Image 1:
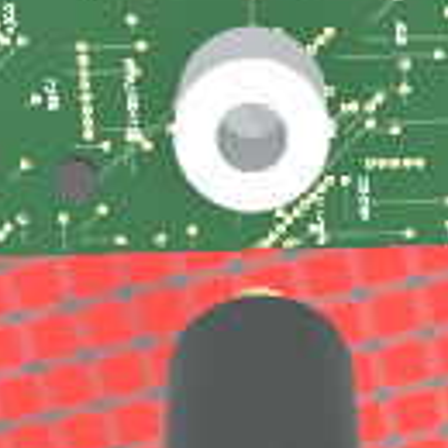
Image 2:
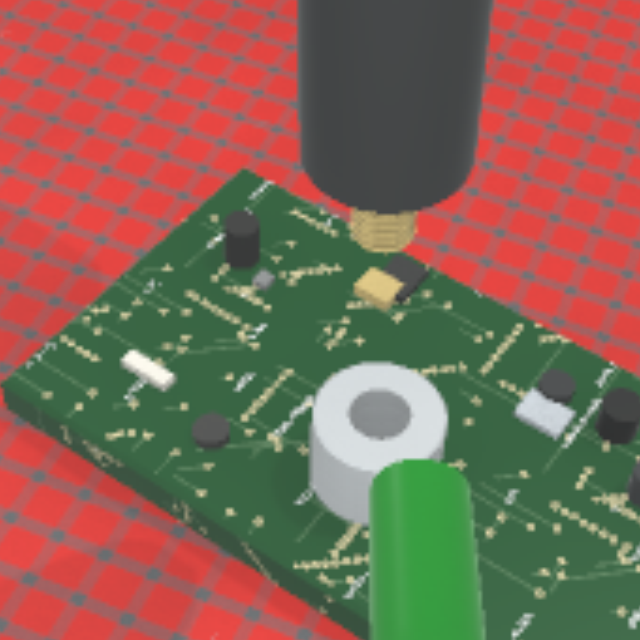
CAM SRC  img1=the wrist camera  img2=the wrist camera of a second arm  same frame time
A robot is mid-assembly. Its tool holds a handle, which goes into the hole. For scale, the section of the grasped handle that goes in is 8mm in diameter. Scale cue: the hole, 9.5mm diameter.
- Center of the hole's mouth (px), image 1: x=251, y=137
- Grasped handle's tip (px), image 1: x=259, y=317
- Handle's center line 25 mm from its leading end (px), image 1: x=261, y=431
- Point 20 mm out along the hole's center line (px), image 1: x=251, y=191
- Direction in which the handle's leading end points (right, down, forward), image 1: [0.00, -0.60, 0.80]
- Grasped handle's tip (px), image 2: x=383, y=230
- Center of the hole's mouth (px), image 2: x=380, y=414
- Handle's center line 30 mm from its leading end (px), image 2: x=392, y=40
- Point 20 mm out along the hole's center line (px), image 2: x=389, y=328
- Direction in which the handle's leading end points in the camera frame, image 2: [-0.01, 0.58, 0.81]
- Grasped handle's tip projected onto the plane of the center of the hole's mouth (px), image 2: x=363, y=441
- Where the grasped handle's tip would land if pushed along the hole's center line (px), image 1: x=259, y=179

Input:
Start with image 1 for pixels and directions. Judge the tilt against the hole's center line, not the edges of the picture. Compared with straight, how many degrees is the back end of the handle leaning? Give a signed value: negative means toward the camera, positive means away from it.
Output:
+4°

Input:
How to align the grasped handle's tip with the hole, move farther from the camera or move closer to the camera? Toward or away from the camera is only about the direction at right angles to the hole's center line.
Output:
Closer

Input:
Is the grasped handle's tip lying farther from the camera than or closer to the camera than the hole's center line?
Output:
Farther
